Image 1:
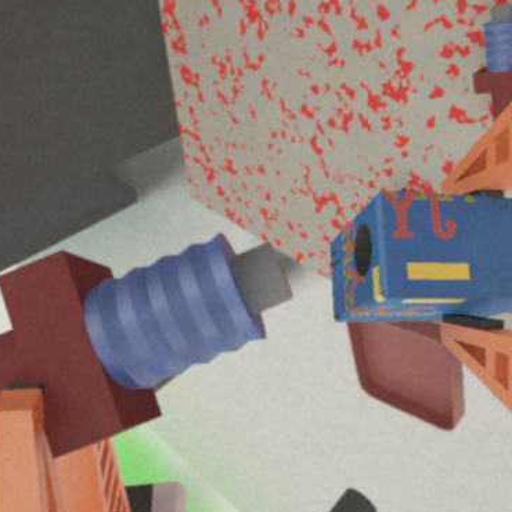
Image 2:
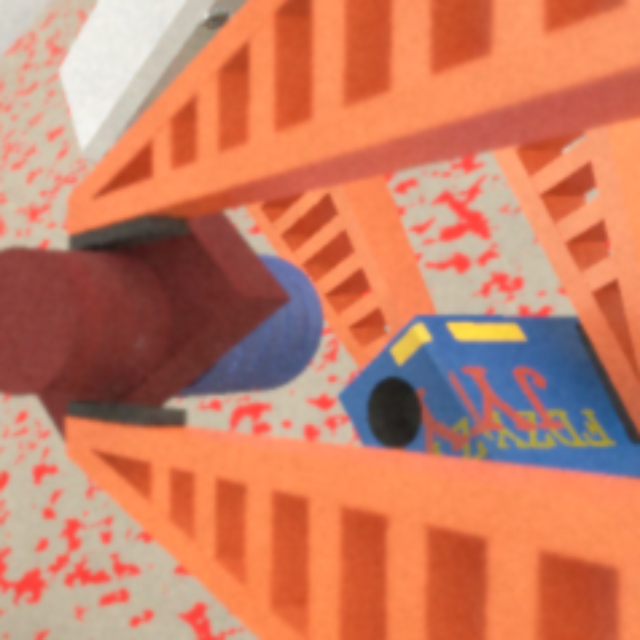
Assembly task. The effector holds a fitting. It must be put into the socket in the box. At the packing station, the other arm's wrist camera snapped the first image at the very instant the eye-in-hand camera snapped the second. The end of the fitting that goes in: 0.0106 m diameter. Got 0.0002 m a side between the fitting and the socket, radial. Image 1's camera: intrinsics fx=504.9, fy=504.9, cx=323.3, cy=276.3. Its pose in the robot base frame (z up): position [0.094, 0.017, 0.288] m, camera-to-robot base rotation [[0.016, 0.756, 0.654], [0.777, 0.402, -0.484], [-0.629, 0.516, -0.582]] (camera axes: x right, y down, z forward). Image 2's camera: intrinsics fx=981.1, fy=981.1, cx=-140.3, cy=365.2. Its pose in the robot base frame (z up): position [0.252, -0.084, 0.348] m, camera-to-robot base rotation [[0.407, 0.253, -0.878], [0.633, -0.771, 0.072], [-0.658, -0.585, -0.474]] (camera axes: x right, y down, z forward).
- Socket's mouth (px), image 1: (362, 250)
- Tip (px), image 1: (282, 269)
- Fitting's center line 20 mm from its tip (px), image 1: (172, 315)
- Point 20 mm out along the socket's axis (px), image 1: (264, 247)
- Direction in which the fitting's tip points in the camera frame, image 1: [0.92, -0.38, 0.03]
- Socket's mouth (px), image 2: (393, 412)
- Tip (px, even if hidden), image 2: (278, 323)
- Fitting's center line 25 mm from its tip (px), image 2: (184, 322)
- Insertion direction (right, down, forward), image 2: [0.97, 0.00, 0.24]
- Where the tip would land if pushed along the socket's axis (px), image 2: (386, 324)
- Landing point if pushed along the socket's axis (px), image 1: (385, 271)

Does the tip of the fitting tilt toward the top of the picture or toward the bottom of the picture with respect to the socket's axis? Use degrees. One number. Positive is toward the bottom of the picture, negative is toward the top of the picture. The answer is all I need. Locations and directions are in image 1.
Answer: -24

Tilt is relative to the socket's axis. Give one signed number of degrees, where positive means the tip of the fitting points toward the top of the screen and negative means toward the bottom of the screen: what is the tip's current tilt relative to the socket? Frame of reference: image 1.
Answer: 24

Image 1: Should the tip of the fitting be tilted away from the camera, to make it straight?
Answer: Yes

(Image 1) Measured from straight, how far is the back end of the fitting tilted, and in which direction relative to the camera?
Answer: 12°, away from the camera

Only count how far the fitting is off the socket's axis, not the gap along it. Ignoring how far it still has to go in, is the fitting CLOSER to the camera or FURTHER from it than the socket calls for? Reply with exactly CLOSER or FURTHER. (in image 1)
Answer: CLOSER

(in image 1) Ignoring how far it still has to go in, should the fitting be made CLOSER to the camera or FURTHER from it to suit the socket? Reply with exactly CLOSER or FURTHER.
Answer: FURTHER

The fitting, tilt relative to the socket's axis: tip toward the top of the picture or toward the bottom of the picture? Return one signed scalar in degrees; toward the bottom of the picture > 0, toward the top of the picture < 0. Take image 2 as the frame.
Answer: -1
